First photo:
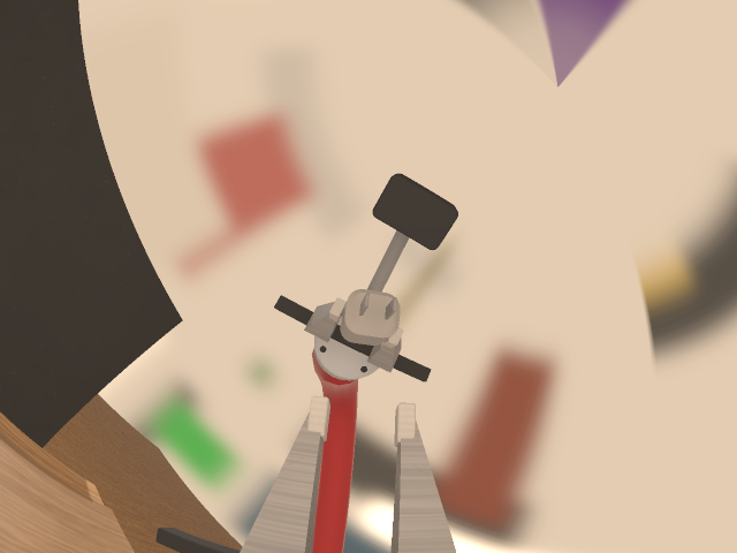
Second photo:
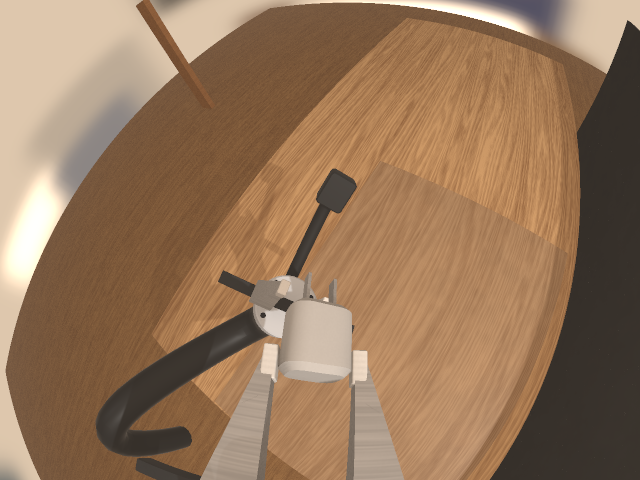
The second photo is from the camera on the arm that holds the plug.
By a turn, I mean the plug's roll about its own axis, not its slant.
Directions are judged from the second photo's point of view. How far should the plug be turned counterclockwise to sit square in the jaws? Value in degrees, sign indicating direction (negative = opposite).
18

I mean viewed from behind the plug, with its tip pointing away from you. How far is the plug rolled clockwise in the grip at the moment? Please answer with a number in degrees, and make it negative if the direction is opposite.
18

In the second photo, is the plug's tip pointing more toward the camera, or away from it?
away

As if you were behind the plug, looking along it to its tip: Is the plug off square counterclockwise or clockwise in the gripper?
clockwise

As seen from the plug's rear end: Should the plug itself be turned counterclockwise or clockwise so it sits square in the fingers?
counterclockwise
